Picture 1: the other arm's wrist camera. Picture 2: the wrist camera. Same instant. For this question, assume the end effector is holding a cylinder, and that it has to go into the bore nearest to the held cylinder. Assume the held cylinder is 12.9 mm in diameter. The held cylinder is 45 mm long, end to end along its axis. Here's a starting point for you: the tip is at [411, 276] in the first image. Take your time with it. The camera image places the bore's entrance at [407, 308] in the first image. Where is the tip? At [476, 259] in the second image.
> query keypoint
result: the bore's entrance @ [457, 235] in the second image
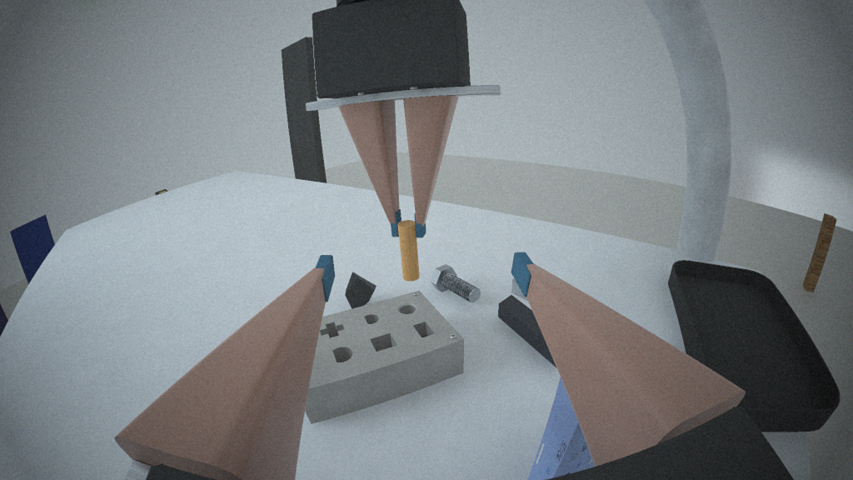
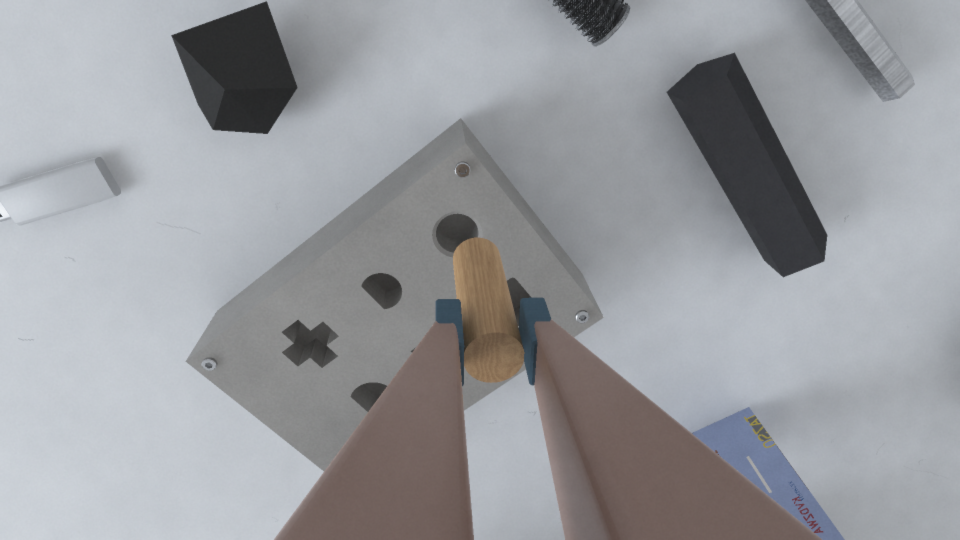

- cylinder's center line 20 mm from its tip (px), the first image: [409, 254]
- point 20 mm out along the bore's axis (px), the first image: [405, 287]
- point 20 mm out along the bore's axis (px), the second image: [460, 262]
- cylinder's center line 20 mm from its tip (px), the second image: [483, 297]
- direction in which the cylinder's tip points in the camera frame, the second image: [-0.10, -0.48, 0.87]
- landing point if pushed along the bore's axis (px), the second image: [470, 221]
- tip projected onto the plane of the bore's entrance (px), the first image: [413, 306]
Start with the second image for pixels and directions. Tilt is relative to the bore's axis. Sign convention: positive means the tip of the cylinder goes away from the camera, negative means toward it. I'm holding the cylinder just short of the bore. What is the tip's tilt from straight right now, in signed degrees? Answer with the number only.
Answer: -2.6
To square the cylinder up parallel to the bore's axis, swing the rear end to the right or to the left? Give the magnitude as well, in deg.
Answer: left, 0.7°
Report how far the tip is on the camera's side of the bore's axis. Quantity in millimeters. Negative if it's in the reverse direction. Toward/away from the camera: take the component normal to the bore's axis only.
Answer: 4
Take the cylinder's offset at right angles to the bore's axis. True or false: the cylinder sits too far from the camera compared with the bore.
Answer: False
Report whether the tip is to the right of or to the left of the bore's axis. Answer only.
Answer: right
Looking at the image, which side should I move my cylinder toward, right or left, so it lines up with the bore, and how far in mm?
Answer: Left, 5 mm
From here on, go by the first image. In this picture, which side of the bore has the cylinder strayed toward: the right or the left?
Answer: It has strayed toward the right.
